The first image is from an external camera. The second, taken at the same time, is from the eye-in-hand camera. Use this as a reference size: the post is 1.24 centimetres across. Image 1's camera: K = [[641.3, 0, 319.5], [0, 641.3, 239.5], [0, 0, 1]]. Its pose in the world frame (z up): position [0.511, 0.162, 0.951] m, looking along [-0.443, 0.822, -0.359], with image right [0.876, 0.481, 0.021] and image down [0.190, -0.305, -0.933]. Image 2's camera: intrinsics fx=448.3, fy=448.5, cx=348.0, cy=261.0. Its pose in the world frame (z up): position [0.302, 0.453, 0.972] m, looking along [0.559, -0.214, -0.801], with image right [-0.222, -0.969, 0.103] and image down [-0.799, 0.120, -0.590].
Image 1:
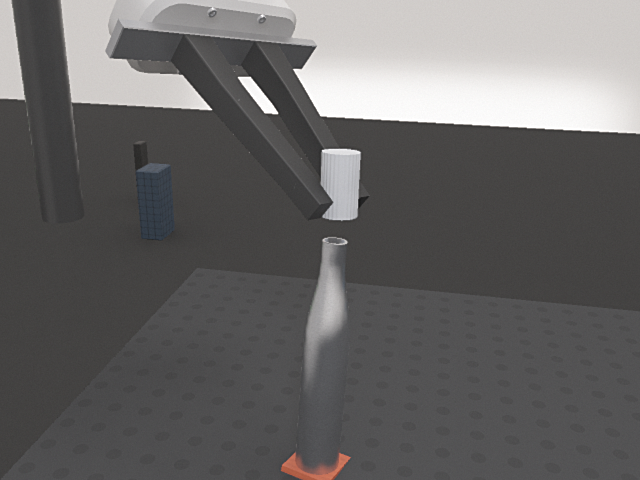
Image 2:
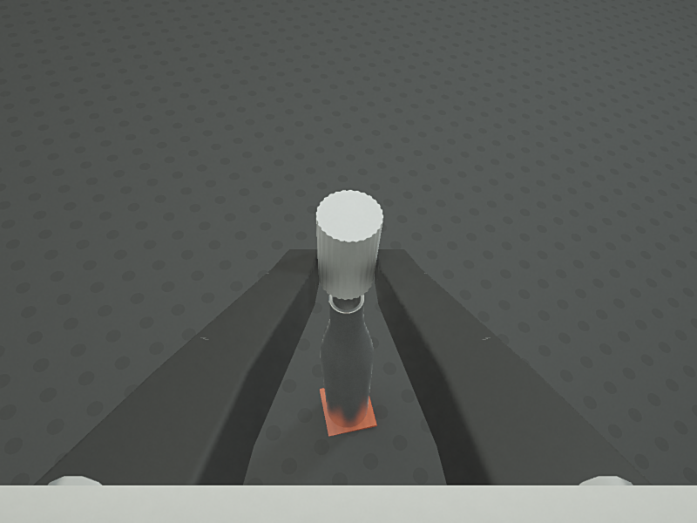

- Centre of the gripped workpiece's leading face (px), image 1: [338, 215]
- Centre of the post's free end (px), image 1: [334, 240]
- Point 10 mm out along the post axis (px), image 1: [336, 220]
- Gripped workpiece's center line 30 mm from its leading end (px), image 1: [341, 153]
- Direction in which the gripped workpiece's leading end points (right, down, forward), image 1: [-0.03, 0.96, 0.28]
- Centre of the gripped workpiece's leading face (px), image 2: [346, 275]
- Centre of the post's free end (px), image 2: [346, 297]
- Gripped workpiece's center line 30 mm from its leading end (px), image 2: [349, 216]
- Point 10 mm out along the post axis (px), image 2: [346, 282]
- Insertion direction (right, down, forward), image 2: [0.00, 0.57, 0.82]
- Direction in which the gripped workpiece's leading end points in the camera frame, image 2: [-0.04, 0.56, 0.83]
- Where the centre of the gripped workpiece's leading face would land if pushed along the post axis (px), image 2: [346, 295]
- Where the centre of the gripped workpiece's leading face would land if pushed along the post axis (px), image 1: [336, 241]
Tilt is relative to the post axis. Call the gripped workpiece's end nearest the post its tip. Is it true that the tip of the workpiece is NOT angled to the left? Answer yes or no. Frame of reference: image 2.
no
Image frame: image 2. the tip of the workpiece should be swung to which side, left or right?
right
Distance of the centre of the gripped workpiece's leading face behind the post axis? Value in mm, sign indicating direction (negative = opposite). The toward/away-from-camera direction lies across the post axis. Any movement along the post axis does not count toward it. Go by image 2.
0.8
